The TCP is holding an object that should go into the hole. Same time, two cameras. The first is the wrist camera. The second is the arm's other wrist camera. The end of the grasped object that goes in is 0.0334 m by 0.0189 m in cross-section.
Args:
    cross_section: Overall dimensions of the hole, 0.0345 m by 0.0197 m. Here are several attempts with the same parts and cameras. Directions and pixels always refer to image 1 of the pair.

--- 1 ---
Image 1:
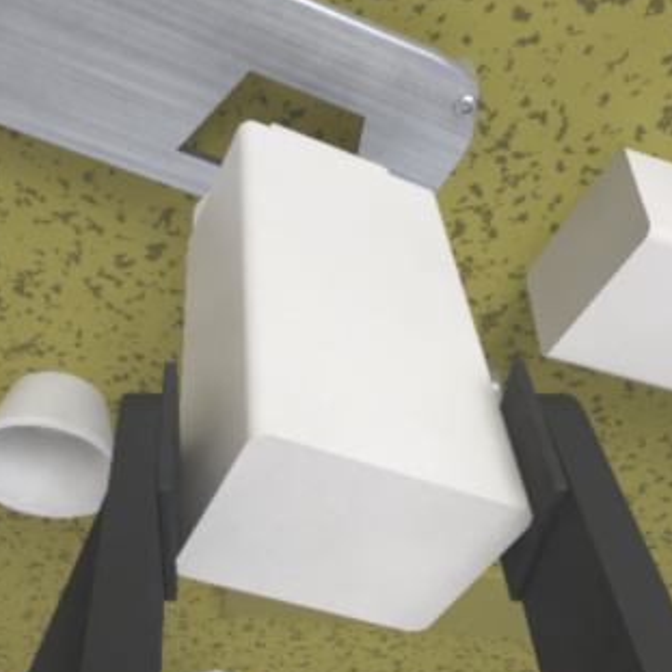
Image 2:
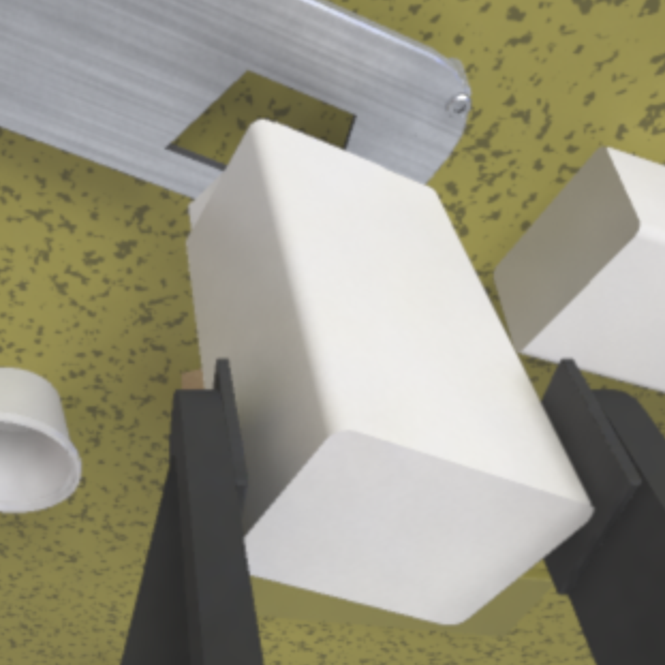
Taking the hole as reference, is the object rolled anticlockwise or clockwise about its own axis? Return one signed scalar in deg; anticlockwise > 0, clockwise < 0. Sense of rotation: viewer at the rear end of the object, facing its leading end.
-0.6

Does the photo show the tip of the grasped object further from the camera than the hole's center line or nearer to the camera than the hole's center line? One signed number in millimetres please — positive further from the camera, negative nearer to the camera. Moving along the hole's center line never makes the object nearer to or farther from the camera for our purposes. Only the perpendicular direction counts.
1.4

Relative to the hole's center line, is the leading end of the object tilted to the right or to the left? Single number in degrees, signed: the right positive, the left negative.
-3.8
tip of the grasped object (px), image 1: (304, 190)
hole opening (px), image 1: (284, 140)
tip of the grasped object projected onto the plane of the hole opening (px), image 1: (305, 147)

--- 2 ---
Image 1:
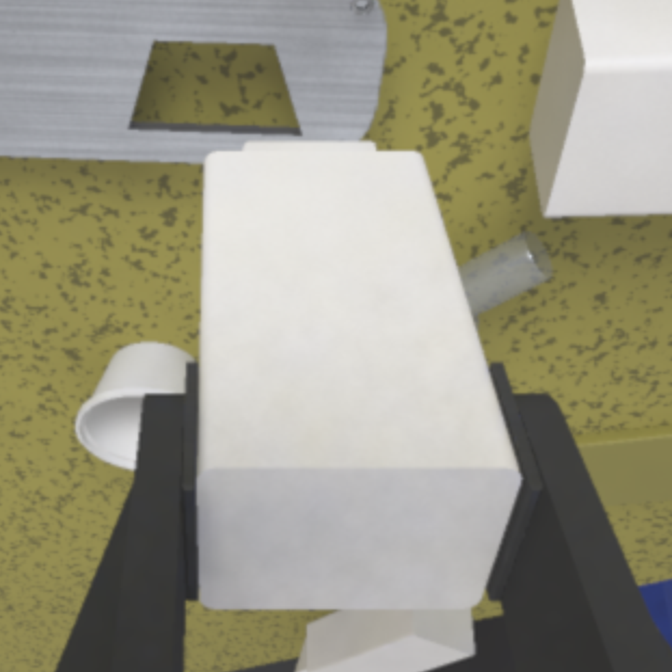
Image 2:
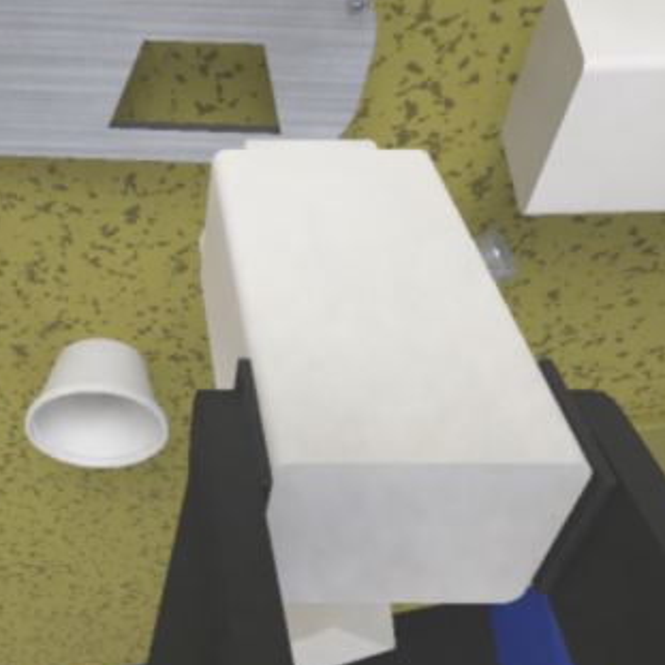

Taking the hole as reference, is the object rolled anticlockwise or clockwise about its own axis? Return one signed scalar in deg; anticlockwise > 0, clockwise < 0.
0.0

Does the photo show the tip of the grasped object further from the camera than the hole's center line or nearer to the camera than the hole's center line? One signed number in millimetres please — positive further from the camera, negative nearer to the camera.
-0.9

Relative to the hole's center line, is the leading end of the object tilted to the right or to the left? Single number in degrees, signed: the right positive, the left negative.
-3.2
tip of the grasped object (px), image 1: (305, 190)
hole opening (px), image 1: (214, 89)
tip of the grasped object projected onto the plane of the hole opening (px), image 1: (307, 90)

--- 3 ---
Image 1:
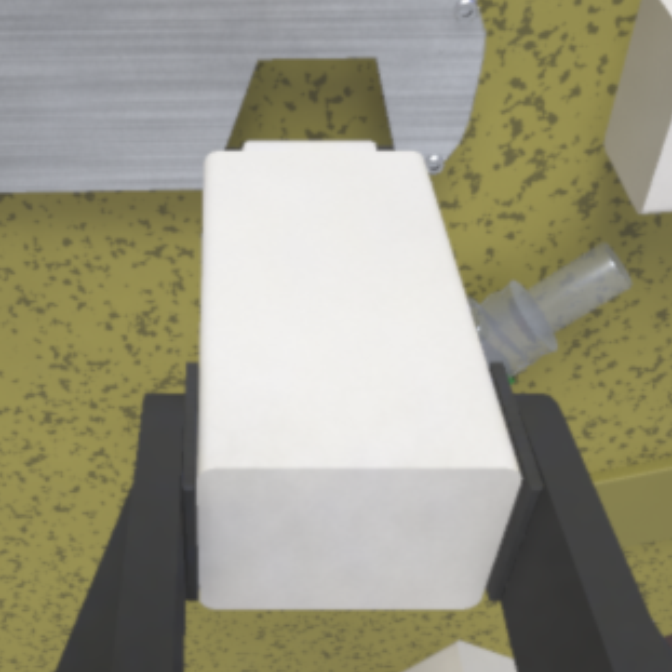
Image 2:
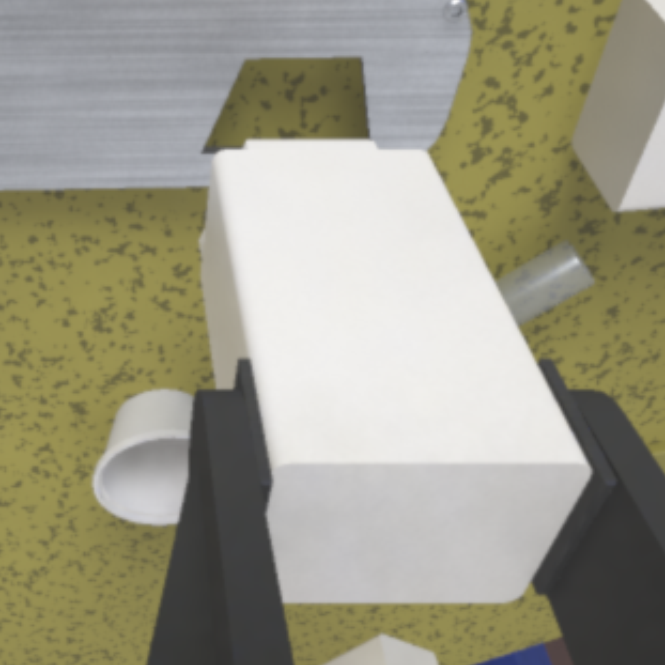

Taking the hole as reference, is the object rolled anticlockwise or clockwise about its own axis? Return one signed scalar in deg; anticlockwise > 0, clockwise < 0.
0.0

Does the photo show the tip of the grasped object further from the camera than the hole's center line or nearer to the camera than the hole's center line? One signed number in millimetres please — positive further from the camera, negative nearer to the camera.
-1.4

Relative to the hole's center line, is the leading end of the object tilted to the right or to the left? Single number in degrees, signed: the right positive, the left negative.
0.7
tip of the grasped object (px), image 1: (305, 190)
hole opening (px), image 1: (313, 108)
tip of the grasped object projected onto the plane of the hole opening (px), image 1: (292, 105)

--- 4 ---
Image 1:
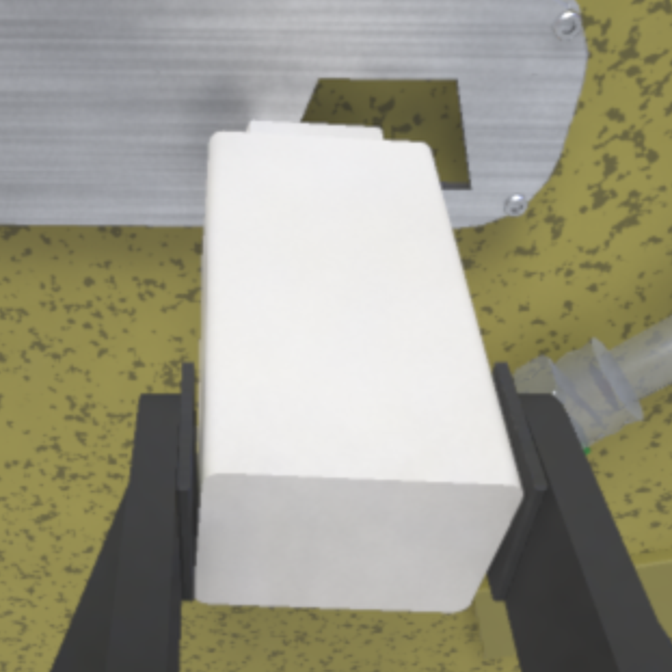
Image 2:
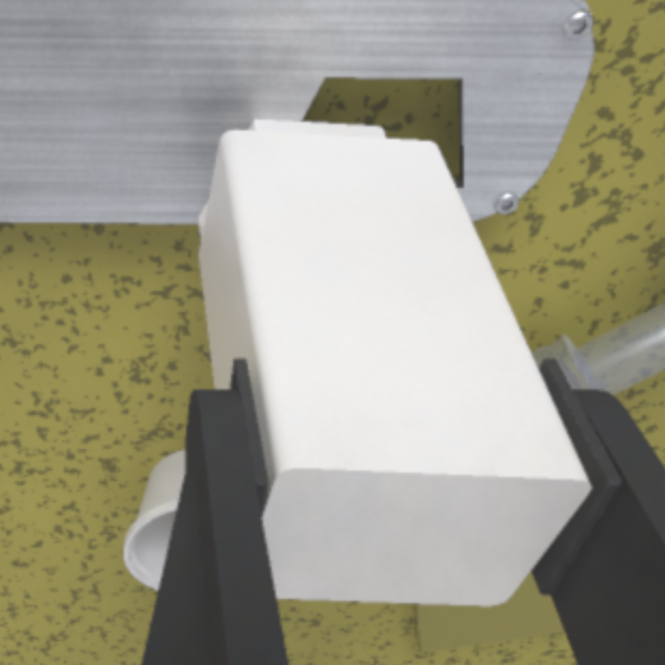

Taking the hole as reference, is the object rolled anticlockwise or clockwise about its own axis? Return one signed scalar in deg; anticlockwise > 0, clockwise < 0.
-3.1

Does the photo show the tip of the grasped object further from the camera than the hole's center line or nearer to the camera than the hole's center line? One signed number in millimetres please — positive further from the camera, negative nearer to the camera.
3.8

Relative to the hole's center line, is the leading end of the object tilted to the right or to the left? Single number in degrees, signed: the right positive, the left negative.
0.0
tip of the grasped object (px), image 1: (307, 173)
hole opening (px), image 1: (379, 136)
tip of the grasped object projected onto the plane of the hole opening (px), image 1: (307, 172)

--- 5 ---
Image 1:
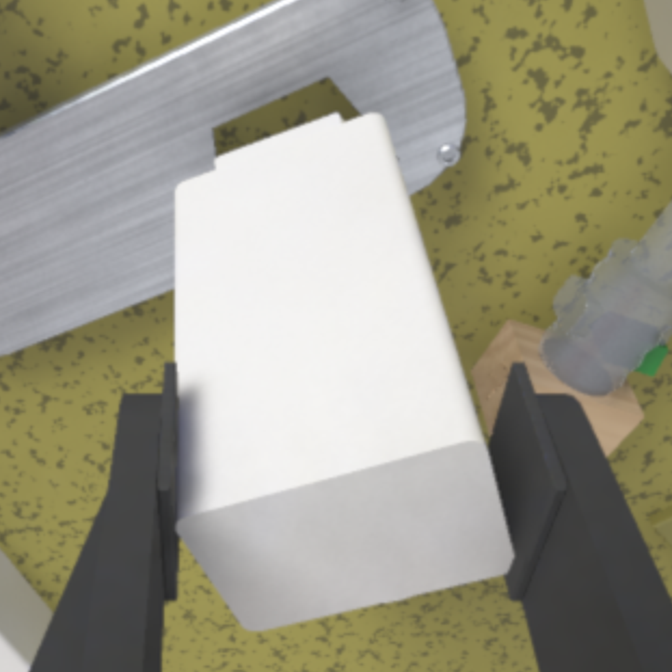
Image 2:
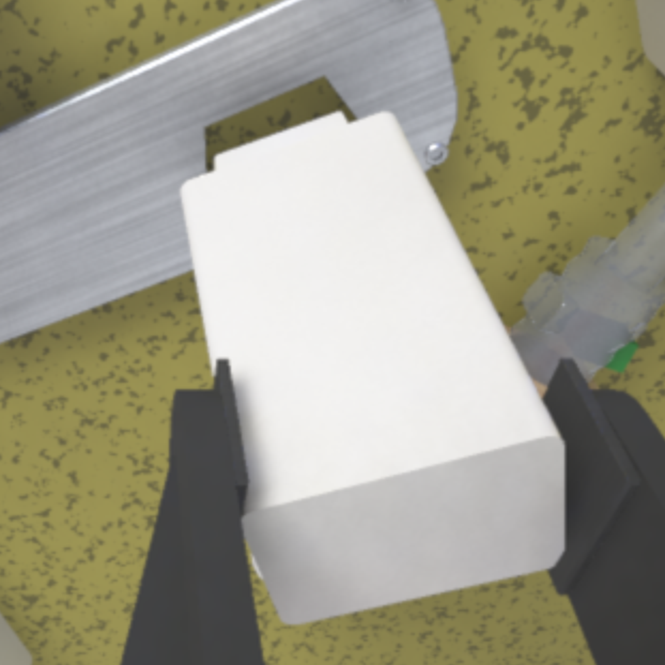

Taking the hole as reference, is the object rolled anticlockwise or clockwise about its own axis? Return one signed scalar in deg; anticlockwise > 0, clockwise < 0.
-4.0

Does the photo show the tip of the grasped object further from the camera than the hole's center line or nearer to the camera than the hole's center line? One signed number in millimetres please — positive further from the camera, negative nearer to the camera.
-0.3

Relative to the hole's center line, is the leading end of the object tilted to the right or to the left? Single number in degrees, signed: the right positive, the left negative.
-1.6
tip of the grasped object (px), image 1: (292, 180)
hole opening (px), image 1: (290, 151)
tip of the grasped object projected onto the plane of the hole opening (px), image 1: (289, 149)

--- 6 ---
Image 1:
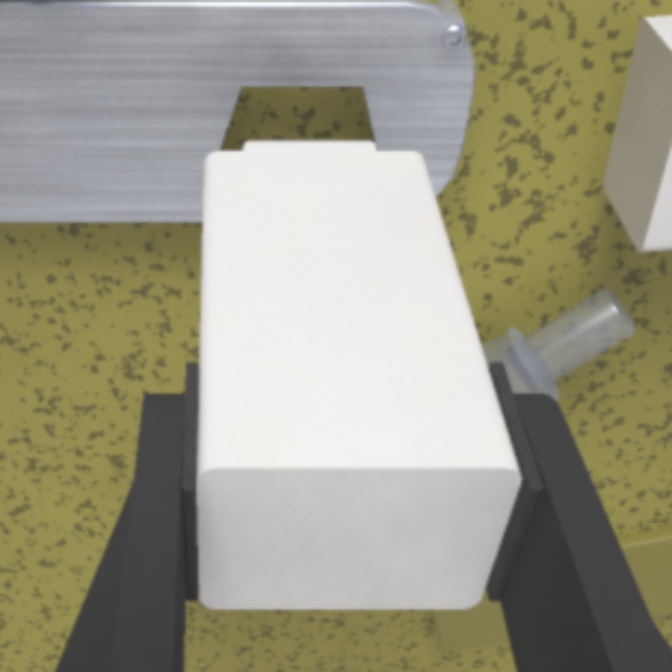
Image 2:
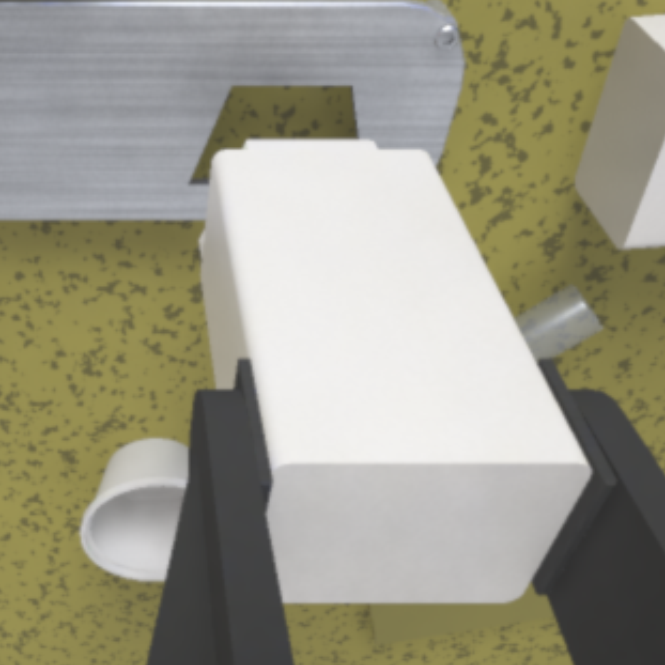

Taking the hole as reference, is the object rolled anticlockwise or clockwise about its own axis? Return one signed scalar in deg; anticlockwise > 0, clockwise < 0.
0.0

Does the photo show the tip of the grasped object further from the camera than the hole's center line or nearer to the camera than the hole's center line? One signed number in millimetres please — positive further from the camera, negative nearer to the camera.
0.0

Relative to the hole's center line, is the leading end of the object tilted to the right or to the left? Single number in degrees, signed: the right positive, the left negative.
0.0
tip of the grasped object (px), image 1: (305, 190)
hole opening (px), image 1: (299, 138)
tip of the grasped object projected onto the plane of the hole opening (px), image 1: (299, 138)
